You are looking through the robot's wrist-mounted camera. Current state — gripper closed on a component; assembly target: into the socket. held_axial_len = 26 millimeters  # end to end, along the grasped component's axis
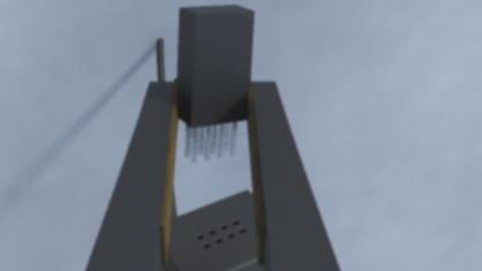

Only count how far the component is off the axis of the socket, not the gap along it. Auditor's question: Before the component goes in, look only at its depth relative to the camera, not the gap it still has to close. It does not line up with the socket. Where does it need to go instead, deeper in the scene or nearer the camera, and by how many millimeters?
Deeper in the scene, 0.9 mm
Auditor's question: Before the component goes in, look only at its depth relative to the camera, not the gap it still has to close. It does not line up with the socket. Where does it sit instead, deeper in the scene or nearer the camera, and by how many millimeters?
Nearer the camera, 0.9 mm
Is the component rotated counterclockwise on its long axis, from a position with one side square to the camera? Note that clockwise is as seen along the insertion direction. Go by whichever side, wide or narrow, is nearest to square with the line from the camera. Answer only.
yes
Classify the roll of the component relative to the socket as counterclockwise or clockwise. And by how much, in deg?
clockwise, 1°
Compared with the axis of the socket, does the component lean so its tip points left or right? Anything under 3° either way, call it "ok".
left
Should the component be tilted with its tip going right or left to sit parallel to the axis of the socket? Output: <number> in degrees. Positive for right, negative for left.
+4
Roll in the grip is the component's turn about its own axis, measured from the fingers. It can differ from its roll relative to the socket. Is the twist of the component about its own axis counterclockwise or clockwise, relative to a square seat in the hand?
counterclockwise
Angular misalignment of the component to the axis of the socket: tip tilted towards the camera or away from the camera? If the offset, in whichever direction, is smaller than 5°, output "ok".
towards
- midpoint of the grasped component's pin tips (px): (210, 156)
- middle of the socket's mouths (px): (221, 233)
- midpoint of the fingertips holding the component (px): (212, 95)
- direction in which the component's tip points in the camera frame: [-0.04, 0.98, 0.18]
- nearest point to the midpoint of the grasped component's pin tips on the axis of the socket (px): (219, 152)
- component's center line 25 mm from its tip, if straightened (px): (206, 26)
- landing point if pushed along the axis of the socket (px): (212, 237)
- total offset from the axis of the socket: 1.9 mm
